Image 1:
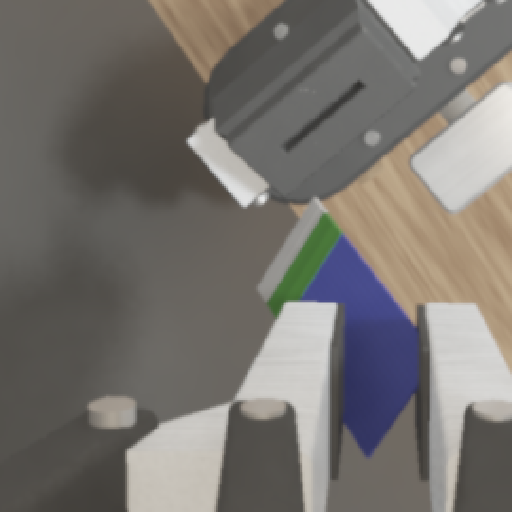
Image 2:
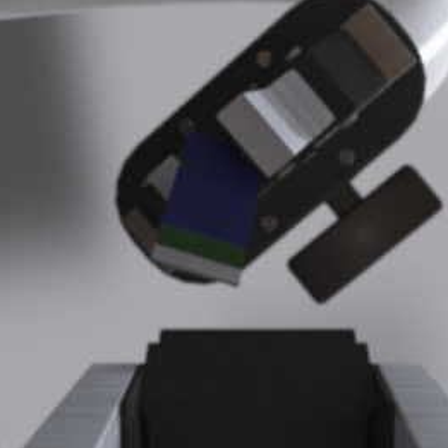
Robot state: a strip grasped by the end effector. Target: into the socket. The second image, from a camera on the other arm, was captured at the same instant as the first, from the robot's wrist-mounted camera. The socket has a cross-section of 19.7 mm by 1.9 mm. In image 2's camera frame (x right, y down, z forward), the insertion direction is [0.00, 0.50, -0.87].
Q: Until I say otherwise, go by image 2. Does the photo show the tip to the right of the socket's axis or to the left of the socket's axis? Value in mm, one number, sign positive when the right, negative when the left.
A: -12.9
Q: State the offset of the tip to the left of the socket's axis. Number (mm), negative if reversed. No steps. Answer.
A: 12.9
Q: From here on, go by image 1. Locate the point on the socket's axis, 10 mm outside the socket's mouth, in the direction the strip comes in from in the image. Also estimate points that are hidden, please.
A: [328, 140]
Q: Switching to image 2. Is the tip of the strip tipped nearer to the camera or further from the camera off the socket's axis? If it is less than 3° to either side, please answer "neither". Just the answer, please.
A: Further
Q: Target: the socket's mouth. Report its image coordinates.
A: [257, 363]
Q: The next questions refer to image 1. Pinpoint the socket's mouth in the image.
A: [322, 117]
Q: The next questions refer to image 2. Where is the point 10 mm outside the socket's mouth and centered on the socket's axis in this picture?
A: [257, 331]
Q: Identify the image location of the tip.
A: [194, 273]
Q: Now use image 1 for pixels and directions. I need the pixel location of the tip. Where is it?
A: [286, 244]
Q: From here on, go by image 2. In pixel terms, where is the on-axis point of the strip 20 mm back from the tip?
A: [212, 202]
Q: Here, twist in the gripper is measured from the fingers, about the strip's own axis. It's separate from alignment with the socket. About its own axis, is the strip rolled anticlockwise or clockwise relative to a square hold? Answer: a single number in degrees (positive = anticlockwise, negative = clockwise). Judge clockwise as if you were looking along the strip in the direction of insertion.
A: -36
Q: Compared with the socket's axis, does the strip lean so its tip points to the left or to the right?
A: Left
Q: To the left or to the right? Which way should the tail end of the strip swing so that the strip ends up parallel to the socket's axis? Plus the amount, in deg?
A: Left, 8°
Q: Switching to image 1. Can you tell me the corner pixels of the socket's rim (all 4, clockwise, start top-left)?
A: [280, 147], [358, 80], [365, 87], [286, 153]
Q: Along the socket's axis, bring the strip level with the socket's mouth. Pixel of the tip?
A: [273, 162]
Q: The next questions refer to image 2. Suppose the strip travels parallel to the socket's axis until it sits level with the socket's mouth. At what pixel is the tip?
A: [185, 361]
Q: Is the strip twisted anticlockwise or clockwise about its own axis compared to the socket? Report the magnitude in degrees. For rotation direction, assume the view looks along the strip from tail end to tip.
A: Anticlockwise, 18°
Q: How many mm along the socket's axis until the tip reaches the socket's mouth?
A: 29.7 mm
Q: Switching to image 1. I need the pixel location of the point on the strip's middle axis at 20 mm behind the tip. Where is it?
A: [341, 321]
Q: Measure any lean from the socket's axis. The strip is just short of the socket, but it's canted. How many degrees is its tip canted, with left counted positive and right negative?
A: +18°
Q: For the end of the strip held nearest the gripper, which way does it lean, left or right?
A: right
